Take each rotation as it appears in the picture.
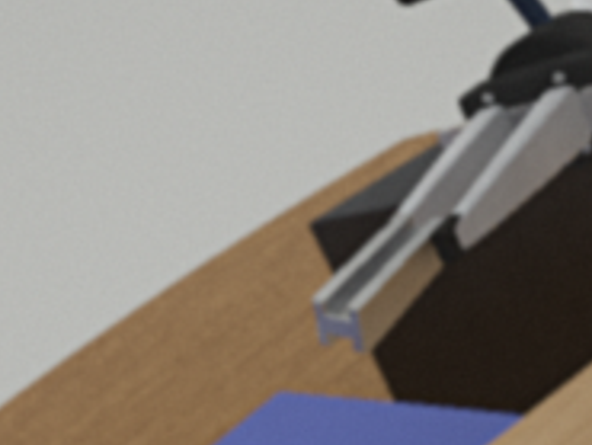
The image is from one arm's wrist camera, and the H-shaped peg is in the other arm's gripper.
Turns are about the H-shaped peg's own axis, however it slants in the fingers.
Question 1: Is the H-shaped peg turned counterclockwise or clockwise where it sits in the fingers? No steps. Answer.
Clockwise
